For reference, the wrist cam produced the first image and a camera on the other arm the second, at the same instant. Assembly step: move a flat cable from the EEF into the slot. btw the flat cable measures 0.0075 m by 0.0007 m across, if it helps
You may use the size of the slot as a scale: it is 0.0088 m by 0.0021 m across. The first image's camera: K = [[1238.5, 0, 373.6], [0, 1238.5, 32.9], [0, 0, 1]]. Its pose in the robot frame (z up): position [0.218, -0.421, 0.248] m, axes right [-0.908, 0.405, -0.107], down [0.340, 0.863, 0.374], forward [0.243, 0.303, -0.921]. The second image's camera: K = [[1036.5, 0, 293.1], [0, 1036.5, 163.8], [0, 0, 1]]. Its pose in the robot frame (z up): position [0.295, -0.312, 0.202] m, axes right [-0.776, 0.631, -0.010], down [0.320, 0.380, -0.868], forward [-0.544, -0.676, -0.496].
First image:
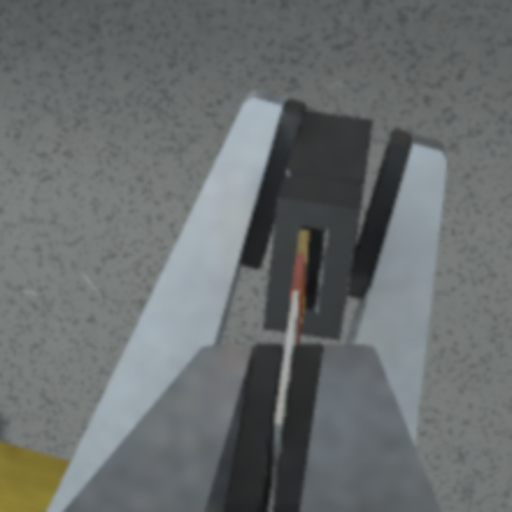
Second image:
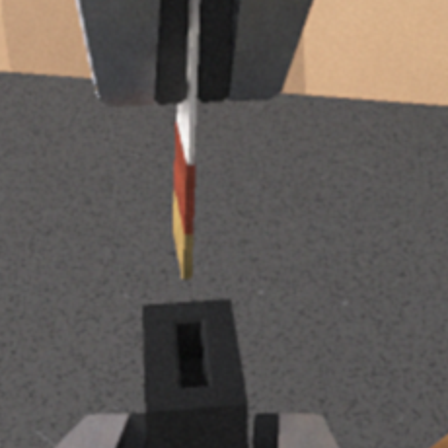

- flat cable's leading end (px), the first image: [302, 266]
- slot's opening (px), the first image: [309, 270]
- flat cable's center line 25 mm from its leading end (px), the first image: [278, 450]
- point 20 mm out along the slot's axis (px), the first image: [280, 393]
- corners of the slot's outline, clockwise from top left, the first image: [303, 228], [325, 231], [315, 312], [293, 309]
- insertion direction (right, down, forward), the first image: [0.07, -0.31, 0.95]
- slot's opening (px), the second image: [191, 350]
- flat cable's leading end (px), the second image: [182, 253]
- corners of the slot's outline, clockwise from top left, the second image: [175, 320], [201, 318], [208, 383], [180, 386]
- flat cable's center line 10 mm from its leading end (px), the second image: [185, 142]
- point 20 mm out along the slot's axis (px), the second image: [182, 120]
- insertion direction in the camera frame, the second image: [-0.01, 0.90, 0.43]
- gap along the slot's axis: 6.6 mm
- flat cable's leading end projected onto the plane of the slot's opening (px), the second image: [185, 322]
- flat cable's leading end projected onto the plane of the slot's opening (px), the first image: [310, 232]
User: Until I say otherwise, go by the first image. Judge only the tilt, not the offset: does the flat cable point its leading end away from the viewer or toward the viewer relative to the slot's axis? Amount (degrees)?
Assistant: toward, 1°
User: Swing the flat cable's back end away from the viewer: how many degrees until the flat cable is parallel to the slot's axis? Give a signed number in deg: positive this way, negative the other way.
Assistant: -1
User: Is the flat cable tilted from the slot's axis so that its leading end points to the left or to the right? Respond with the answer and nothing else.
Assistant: left
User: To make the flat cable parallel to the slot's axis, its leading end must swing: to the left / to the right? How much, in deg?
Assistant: right, 3°
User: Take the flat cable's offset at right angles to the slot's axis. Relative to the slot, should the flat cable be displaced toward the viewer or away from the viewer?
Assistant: Away from the viewer
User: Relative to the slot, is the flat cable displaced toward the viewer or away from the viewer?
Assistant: Toward the viewer
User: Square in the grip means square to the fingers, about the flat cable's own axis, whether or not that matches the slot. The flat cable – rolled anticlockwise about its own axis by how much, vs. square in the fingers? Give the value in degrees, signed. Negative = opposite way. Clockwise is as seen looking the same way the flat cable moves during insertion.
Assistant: -4
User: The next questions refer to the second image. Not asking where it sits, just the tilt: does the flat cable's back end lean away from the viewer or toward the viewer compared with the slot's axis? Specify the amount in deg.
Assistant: toward, 1°
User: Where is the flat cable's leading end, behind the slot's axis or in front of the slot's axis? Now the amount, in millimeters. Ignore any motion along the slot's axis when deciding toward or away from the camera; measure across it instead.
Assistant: behind, 4.1 mm
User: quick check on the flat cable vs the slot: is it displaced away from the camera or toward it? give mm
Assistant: away from the camera, 4.1 mm
